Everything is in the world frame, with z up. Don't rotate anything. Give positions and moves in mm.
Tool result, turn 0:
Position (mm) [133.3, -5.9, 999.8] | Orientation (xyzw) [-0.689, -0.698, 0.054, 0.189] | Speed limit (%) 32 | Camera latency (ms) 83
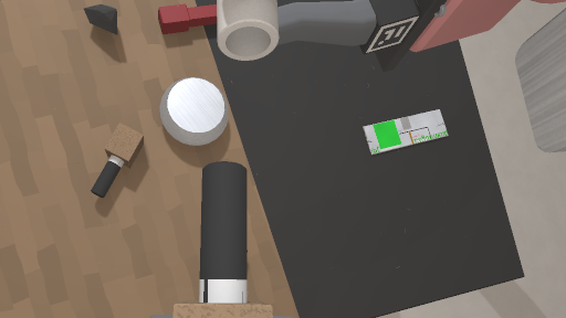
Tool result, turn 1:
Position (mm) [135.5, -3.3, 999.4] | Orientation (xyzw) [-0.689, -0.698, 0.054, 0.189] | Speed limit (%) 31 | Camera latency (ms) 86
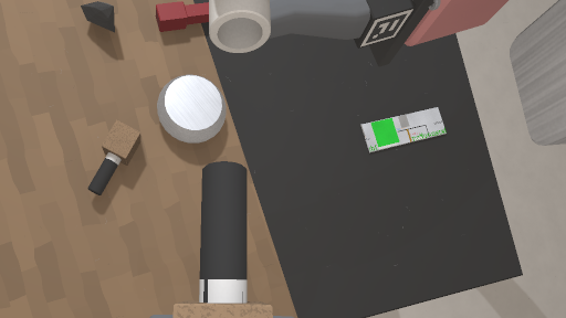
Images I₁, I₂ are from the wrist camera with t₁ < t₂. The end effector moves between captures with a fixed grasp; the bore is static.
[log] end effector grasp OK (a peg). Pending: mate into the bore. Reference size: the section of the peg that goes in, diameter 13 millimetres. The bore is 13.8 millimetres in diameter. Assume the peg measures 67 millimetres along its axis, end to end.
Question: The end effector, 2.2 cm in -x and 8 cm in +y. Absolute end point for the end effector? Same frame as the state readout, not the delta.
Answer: [113.5, 76.7, 999.4]
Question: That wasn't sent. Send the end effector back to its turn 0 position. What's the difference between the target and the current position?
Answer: [-2.2, -2.6, 0.4]
